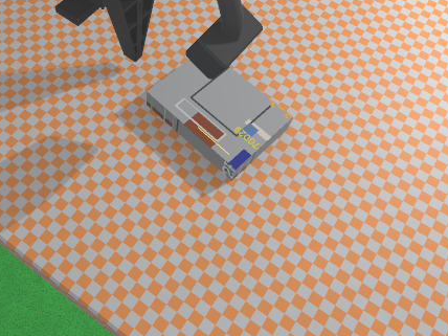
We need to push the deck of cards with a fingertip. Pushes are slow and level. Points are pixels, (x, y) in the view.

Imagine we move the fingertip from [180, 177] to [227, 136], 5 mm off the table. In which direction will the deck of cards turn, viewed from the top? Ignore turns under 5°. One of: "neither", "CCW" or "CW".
CCW
